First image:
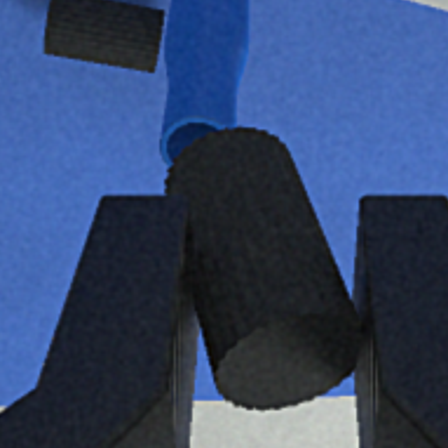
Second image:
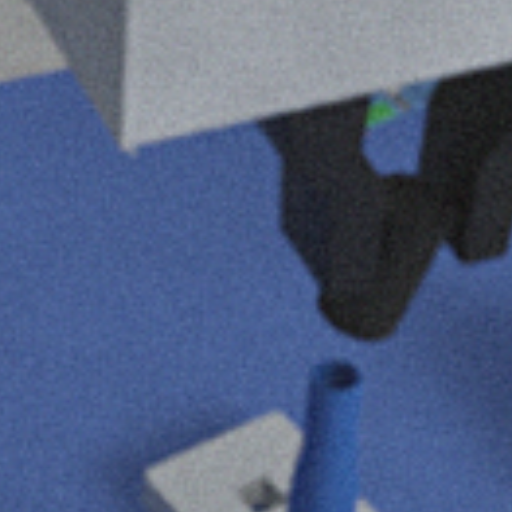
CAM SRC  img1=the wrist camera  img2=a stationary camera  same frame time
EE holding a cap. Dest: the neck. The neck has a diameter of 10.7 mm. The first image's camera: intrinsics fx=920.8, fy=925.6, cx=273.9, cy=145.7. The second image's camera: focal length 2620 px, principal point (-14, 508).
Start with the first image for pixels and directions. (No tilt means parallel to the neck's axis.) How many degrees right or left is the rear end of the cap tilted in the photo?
15.0° right.

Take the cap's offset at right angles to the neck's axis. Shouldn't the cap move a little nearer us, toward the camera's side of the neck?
No

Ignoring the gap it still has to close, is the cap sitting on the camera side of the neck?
Yes

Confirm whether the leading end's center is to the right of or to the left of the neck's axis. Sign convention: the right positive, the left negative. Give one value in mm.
4.4

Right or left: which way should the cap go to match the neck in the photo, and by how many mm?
Left, 4.4 mm

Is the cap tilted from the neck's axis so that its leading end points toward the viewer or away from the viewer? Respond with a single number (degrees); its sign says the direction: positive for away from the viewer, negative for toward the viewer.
-7.6

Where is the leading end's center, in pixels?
(229, 177)

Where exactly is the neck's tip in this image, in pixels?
(197, 148)

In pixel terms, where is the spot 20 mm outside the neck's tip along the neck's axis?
(189, 241)

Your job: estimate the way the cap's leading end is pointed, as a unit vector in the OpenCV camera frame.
[-0.27, -0.66, 0.71]

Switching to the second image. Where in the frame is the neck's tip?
(336, 375)

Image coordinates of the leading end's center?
(356, 312)

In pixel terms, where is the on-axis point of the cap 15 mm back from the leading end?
(386, 255)

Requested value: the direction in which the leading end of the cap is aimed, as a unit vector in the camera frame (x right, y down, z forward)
[-0.28, 0.67, 0.69]

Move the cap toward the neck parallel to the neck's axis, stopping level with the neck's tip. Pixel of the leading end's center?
(350, 359)

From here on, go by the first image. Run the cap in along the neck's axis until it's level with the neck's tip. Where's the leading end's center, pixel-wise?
(230, 127)
